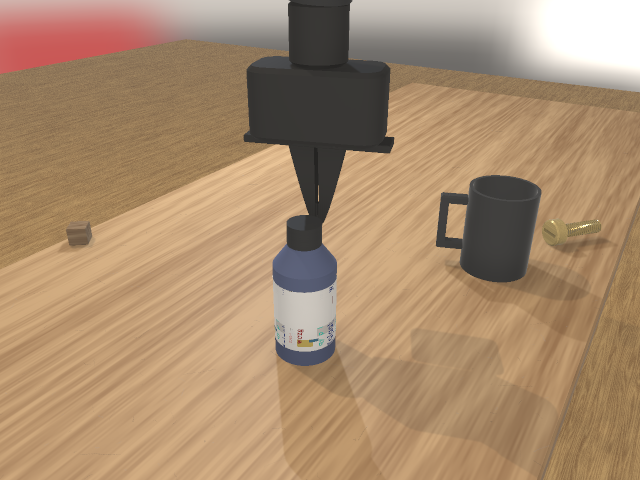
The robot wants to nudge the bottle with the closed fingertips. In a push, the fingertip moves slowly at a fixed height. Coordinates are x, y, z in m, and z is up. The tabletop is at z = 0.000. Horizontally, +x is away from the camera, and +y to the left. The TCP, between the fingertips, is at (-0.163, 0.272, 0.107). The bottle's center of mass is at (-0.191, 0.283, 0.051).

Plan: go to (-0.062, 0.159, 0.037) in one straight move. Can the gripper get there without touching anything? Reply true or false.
true
